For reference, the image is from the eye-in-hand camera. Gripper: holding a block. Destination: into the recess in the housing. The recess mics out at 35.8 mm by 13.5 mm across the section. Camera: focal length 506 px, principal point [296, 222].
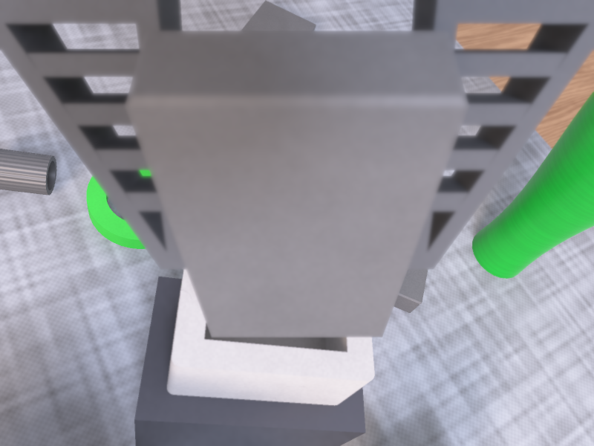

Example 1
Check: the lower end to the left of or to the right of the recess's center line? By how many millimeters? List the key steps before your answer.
Lower end at [297, 311], recess at [278, 319]
Gap along the axis ≈ 22.1 mm
Pushed straight in, it lands at [274, 345]
Its miss has a component of 4.0 px left
Scale that way ≈ 3.97 px/mm
Offset = 4.0 / 3.97 = 1.0 mm
Final answer: Left, 1.0 mm

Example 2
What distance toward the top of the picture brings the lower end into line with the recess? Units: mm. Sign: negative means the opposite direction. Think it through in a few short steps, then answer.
Lower end at [297, 311], recess at [278, 319]
Gap along the axis ≈ 22.1 mm
Pushed straight in, it lands at [274, 345]
Its miss has a component of 26.5 px toward the bottom of the picture
Scale that way ≈ 3.89 px/mm
Offset = 26.5 / 3.89 = 6.8 mm
Final answer: 6.8

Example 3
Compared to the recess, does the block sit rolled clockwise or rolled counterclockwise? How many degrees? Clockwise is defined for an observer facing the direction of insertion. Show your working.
Across its lower end, its midline runs from [218, 311] to [375, 311]
Matched to the recess, that would run from [218, 311] to [375, 311]
So it's rolled about 0°
Final answer: 0°

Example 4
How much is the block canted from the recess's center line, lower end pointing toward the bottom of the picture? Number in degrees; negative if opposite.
1

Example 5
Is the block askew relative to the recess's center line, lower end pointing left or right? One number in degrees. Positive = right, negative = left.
15

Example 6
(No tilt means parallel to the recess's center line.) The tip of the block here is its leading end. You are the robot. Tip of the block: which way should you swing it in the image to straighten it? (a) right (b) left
b

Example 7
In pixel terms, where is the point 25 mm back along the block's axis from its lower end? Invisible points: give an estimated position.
[297, 248]

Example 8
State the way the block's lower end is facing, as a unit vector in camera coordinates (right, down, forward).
[0.00, 0.56, 0.83]

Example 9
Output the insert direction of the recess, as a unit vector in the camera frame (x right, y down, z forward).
[-0.25, 0.52, 0.81]

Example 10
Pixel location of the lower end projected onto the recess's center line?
[301, 282]

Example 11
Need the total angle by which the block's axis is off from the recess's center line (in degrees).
15°
